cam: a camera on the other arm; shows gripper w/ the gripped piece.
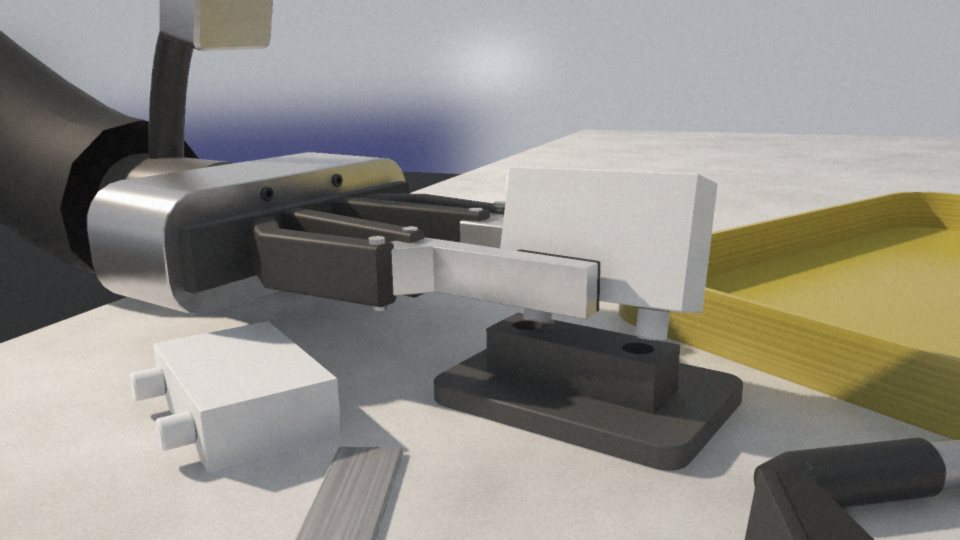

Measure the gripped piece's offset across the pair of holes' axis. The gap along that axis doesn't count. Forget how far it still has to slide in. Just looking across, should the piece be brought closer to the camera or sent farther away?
farther away

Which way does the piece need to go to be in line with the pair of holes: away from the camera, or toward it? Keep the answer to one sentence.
It needs to go away from the camera.

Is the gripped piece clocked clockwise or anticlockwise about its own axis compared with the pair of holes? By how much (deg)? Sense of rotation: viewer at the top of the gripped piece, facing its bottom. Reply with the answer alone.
0°

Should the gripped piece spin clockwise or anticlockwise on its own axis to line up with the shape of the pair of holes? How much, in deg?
0°

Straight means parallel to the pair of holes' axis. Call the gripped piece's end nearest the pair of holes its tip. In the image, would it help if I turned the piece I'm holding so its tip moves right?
Yes

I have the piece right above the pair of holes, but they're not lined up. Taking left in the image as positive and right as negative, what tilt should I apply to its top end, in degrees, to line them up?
6°

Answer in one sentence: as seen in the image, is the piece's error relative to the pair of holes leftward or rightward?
Its error is rightward.

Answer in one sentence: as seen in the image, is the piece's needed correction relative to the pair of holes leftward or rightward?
Its needed correction is leftward.

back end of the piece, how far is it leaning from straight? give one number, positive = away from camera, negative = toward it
+16°

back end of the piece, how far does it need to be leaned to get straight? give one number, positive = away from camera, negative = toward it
-16°

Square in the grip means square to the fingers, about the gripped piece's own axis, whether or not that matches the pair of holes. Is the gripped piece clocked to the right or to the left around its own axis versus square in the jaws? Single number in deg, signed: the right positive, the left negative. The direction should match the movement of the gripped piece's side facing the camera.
0

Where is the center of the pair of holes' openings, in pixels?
x=579, y=336

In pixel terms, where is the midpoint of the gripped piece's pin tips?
x=591, y=329

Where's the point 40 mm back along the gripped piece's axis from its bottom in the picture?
x=607, y=189

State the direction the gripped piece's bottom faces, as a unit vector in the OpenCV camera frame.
[-0.12, 0.99, 0.01]

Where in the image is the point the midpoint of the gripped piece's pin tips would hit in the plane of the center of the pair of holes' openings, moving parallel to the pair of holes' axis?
x=591, y=338
